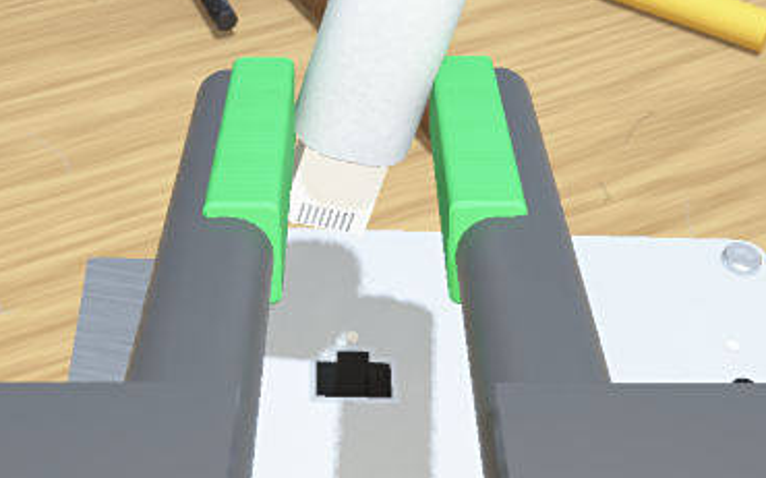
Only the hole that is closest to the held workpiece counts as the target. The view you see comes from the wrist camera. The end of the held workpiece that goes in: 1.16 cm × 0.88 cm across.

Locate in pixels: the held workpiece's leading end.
(321, 212)
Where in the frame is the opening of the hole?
(353, 379)
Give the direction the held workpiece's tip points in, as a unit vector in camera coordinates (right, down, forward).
[-0.24, 0.82, 0.52]
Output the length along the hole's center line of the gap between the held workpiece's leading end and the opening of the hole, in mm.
40
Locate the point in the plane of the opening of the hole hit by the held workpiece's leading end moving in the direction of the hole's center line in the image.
(311, 397)
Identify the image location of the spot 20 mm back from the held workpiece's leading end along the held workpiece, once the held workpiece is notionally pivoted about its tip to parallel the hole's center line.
(327, 103)
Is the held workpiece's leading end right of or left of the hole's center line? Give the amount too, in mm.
6 mm left
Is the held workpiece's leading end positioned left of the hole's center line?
yes
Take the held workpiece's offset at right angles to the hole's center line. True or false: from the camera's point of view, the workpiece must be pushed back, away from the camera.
True
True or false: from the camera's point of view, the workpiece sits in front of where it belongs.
True
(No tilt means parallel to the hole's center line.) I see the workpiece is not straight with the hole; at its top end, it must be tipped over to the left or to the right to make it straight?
It must be tipped to the left.
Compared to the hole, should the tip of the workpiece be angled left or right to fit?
Right.
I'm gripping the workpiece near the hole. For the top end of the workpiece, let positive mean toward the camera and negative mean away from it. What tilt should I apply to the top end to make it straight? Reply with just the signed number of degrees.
3
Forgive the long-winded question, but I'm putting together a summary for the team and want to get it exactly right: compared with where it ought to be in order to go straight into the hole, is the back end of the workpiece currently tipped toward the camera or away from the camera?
Away
